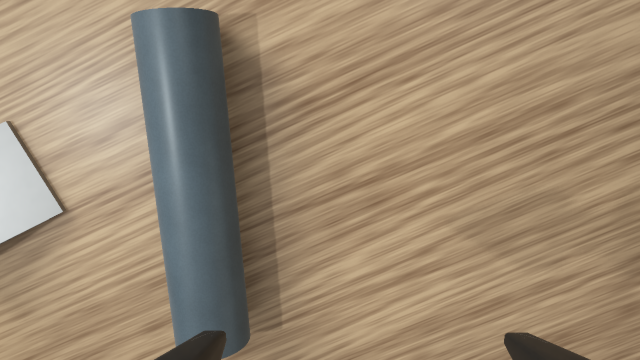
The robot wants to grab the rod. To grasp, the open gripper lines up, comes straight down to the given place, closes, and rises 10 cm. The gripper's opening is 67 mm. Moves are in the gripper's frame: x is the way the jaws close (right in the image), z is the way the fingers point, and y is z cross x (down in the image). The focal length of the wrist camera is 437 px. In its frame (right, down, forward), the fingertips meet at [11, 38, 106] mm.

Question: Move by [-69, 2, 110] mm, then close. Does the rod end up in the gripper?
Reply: Yes.

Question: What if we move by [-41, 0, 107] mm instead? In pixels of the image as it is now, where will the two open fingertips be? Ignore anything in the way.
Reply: [189, 215] and [328, 216]

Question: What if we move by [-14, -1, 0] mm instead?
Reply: [168, 333] and [446, 335]

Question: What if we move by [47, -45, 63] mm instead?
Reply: [390, 130] and [576, 130]

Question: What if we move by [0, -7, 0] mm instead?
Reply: [225, 311] and [506, 312]
